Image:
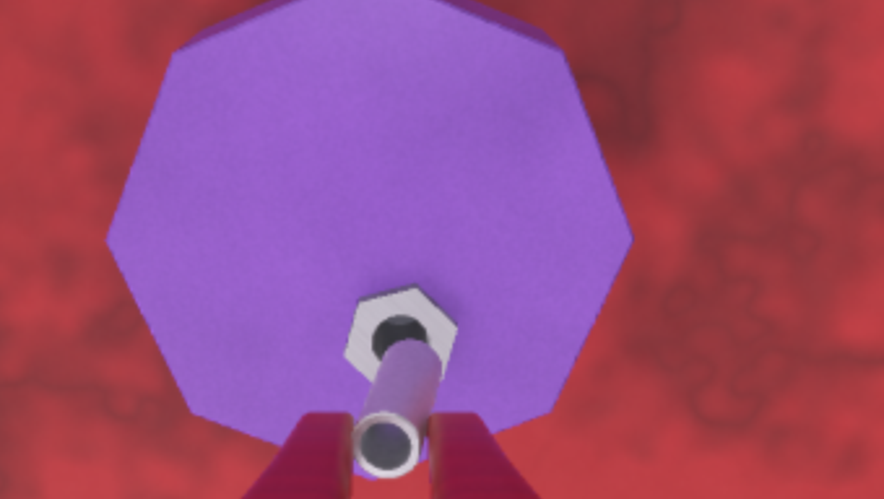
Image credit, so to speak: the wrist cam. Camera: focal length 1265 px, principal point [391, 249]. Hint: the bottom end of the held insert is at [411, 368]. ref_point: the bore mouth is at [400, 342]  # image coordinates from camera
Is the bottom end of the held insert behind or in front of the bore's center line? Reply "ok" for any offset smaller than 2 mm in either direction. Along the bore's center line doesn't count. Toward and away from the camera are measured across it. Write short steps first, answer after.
Leading end at [411, 368], bore at [400, 342]
Gap along the axis ≈ 24.9 mm
Pushed straight in, it lands at [408, 301]
Its miss has a component of 40.8 px toward the viewer
Scale that way ≈ 6.87 px/mm
Offset = 40.8 / 6.87 = 5.9 mm
So: in front

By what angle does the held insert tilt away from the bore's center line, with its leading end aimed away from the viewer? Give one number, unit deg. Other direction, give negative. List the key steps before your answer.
If it were straight, the held insert would be seen about 22° from end-on
It's seen about 22° from end-on
Its back end leans 22 - 22 = 0°
So: 0

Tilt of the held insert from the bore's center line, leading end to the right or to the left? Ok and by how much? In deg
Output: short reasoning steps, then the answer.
Leading end at [411, 368]
20 mm back along its center line: [388, 438]
If it were straight, that would be at [414, 440]
The difference has a component of 26.4 px to the left
At about 9.73 px/mm, that's 26.4 / 9.73 = 2.7 mm
Its back end leans asin(2.7 / 20) = 8° that way, so its leading end points to the right
So: right, 8°
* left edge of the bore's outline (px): [372, 343]
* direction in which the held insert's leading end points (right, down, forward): [0.14, -0.27, 0.95]
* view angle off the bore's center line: 20°
